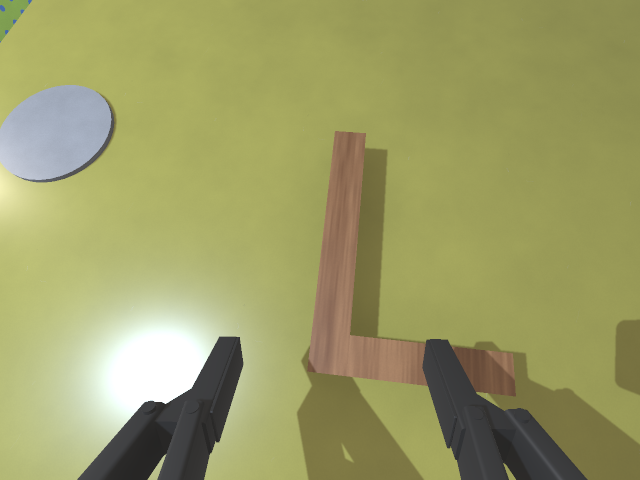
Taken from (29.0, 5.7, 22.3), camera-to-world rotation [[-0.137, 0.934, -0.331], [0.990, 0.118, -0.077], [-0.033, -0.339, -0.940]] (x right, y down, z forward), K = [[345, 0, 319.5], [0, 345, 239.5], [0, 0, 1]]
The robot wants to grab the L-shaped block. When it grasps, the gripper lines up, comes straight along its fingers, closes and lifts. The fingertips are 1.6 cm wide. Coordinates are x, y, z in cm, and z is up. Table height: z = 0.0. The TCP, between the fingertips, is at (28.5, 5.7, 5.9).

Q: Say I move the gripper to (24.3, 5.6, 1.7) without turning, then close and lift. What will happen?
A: It's held firmly, and lifts cleanly.
